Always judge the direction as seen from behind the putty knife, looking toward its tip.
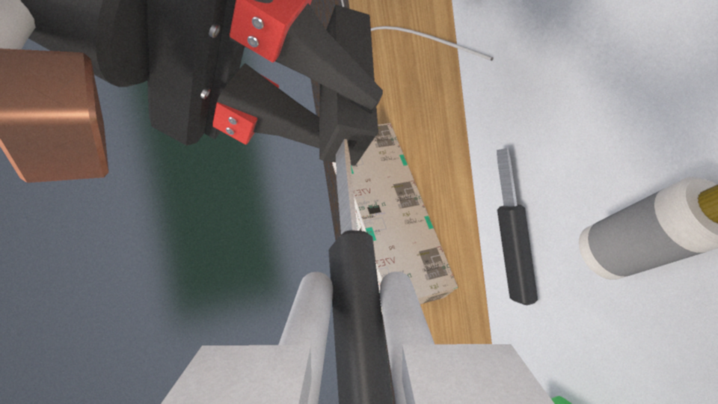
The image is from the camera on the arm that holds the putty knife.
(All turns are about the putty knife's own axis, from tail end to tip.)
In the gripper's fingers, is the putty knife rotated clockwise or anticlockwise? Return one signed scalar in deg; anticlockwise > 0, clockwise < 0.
-20
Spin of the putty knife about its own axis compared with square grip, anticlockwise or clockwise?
clockwise
